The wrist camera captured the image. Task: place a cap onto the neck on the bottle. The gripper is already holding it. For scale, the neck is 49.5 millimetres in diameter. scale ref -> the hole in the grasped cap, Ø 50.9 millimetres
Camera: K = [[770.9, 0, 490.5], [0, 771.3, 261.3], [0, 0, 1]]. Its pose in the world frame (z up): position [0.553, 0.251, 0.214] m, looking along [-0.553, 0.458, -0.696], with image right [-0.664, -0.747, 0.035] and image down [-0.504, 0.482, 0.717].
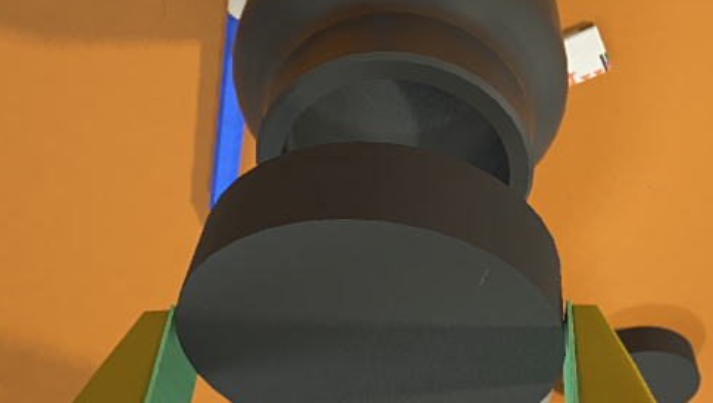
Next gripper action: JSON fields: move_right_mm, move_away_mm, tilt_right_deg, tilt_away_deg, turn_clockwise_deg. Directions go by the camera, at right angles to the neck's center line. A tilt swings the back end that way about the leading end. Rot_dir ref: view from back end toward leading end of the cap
{"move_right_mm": 0.7, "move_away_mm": 1.2, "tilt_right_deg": 2, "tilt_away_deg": -3, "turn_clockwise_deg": 0}
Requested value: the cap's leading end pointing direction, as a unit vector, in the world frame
[0.00, -0.06, -1.00]
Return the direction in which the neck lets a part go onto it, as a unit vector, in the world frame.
[0.00, 0.00, -1.00]
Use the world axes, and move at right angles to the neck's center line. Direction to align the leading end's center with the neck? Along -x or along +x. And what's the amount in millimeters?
1.3 mm -x
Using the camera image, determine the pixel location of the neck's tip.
(396, 177)
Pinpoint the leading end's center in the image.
(384, 277)
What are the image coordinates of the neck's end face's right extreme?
(526, 189)
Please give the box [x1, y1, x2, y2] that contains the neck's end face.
[260, 60, 529, 268]
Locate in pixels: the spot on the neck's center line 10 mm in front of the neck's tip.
(393, 215)
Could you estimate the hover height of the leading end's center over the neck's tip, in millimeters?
25.7
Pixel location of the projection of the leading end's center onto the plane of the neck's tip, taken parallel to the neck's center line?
(393, 172)
